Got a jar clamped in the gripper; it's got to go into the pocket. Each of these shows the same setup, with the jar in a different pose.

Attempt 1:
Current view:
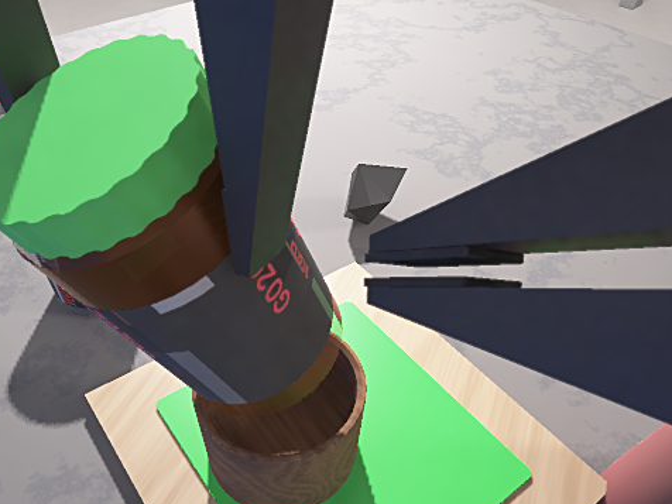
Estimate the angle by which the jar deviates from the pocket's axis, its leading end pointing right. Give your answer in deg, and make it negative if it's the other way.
20.8
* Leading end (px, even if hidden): [266, 342]
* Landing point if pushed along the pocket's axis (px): [268, 371]
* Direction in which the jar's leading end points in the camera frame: [0.30, 0.48, 0.82]

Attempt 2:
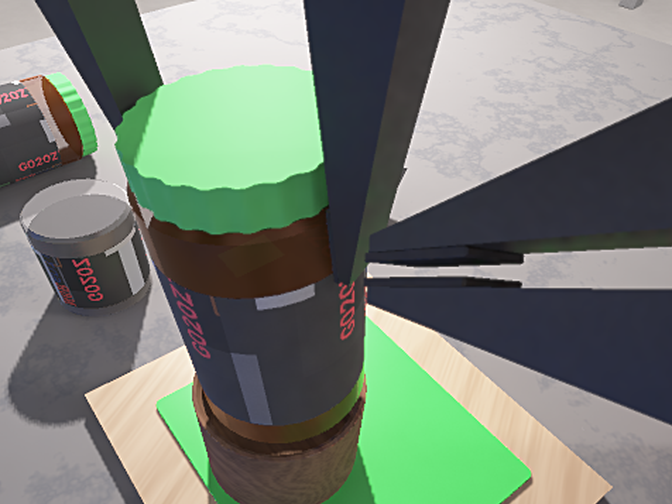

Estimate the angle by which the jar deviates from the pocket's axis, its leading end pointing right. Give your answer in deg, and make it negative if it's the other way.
4.7
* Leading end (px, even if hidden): [284, 374]
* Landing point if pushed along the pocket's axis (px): [285, 387]
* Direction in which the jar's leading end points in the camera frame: [0.04, 0.64, 0.77]

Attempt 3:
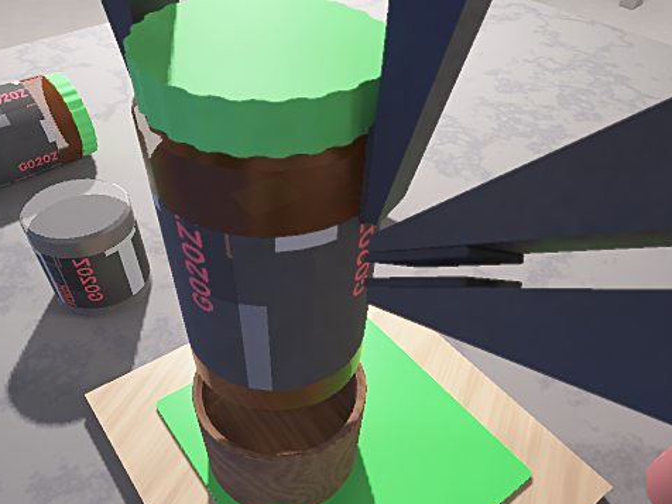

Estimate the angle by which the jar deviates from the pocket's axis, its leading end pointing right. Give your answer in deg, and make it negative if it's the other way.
0.0
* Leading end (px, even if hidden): [278, 342]
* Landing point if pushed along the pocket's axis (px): [280, 382]
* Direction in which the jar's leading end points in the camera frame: [-0.04, 0.64, 0.76]

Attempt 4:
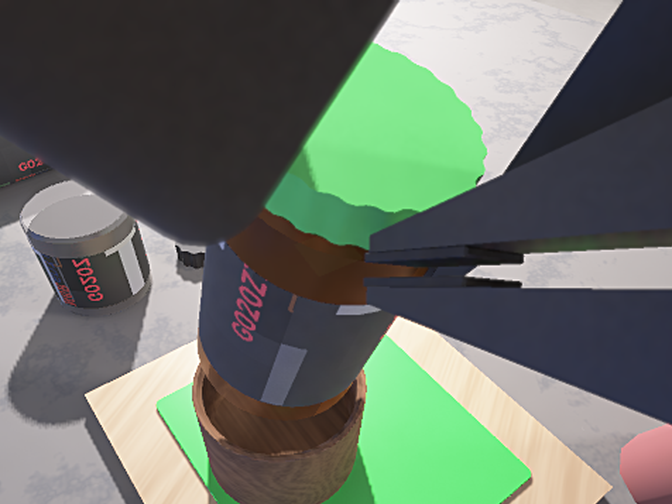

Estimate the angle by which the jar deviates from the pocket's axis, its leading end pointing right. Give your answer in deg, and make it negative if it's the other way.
-11.6
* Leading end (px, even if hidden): [279, 346]
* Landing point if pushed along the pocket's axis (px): [280, 374]
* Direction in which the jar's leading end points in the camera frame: [-0.25, 0.51, 0.82]

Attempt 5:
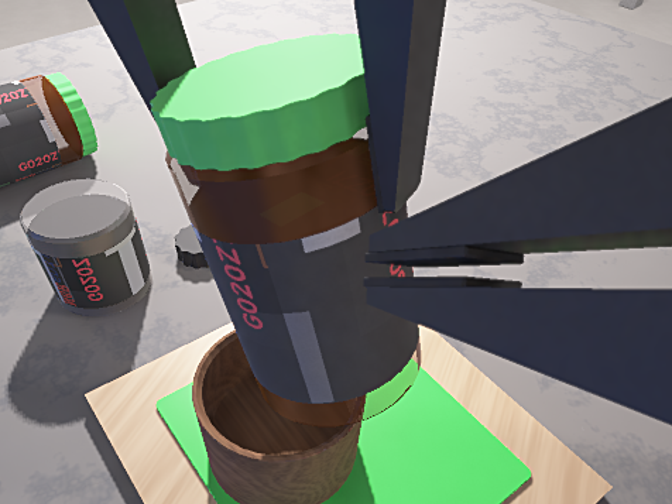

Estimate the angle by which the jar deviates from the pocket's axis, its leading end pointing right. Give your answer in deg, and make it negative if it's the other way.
13.2
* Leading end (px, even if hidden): [338, 364]
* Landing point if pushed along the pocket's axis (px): [336, 389]
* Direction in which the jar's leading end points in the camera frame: [0.19, 0.73, 0.66]

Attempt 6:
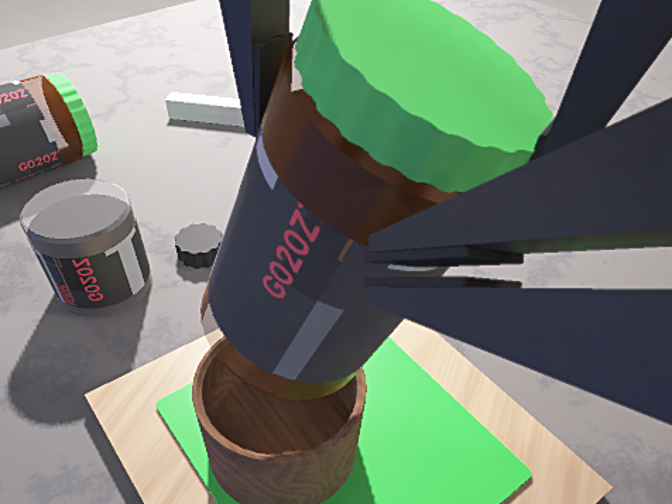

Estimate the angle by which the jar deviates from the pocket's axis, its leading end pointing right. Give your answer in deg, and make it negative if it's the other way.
-19.6
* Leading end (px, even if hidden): [285, 325]
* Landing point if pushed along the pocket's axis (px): [286, 375]
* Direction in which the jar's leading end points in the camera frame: [-0.38, 0.53, 0.76]

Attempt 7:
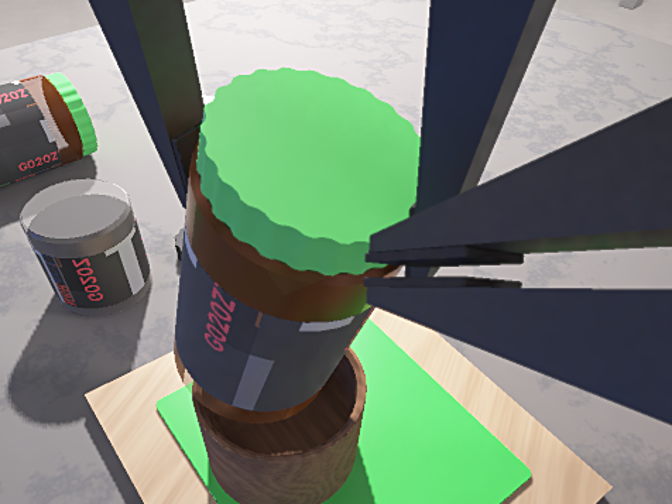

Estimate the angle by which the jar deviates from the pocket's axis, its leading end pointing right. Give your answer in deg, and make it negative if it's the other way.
-12.9
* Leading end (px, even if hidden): [253, 352]
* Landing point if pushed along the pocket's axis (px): [254, 365]
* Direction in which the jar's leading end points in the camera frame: [-0.28, 0.49, 0.82]
